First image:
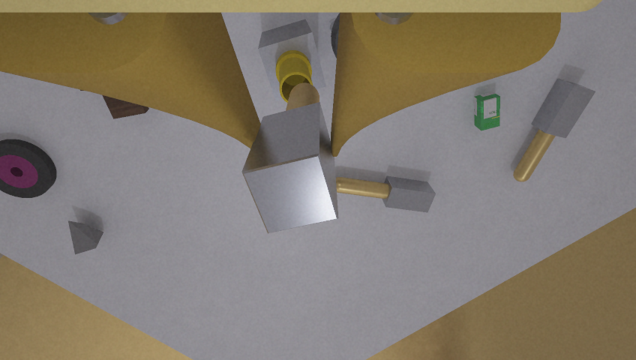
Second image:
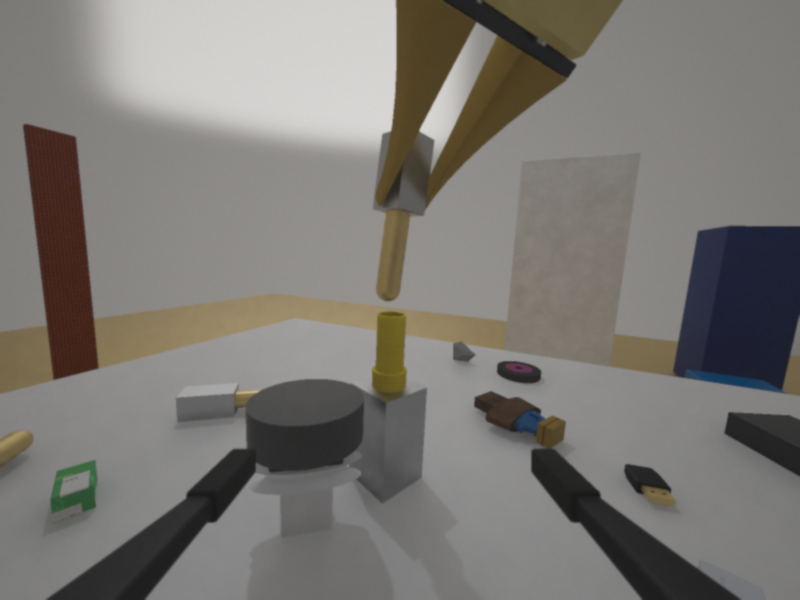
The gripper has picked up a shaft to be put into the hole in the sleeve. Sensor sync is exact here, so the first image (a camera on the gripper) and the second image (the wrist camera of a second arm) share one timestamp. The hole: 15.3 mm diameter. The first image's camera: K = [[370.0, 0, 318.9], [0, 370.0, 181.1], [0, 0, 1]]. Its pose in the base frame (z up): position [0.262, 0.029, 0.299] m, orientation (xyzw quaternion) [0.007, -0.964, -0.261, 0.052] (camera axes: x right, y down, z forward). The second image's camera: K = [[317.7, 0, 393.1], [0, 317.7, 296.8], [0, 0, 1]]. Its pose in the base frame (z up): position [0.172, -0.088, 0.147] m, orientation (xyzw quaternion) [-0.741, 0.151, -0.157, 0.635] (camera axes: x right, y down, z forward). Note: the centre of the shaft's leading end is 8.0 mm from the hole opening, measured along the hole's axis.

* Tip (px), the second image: (386, 301)
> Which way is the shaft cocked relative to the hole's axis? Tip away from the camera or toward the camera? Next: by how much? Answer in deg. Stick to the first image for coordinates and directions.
Away, 1°
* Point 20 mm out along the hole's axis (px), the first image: (298, 101)
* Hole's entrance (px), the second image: (391, 314)
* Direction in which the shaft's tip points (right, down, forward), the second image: [-0.13, 0.99, 0.10]
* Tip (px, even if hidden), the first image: (305, 94)
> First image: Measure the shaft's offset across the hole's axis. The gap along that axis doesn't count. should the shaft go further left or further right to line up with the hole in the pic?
further left
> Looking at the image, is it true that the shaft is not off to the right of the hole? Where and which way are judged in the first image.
No
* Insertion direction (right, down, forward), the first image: [-0.10, -0.50, 0.86]
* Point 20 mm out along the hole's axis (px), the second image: (393, 281)
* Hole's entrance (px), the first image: (296, 89)
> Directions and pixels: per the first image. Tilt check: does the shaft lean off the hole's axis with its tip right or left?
Right
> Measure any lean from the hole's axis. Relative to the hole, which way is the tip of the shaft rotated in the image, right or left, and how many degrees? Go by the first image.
Right, 6 degrees
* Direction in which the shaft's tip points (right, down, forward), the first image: [0.00, -0.50, 0.86]
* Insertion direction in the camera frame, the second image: [-0.04, 0.99, 0.15]
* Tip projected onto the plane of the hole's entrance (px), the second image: (386, 314)
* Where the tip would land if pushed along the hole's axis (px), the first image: (304, 89)
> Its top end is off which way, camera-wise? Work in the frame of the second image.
Away from the camera.
